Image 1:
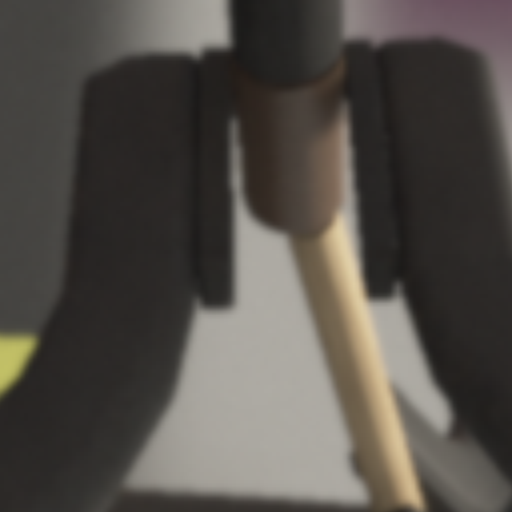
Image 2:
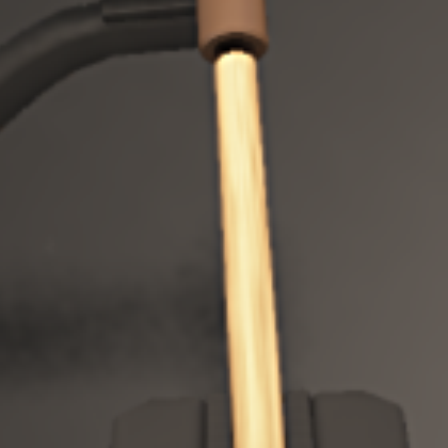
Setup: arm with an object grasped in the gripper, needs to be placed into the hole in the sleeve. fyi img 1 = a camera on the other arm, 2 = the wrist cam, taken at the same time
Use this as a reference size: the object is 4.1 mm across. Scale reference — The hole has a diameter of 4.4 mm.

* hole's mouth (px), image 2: (234, 50)
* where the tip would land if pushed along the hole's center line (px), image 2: (234, 44)
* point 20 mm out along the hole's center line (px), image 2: (245, 220)
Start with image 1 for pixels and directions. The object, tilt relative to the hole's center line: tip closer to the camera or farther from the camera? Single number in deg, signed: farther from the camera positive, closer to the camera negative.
-1
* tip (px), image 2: (235, 66)
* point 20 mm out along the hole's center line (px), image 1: (302, 358)
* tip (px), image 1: (309, 213)
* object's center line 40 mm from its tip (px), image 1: (392, 495)
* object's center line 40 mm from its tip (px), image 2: (257, 425)
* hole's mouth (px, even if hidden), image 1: (293, 192)
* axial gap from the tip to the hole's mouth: 3 mm
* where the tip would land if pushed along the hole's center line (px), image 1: (308, 189)
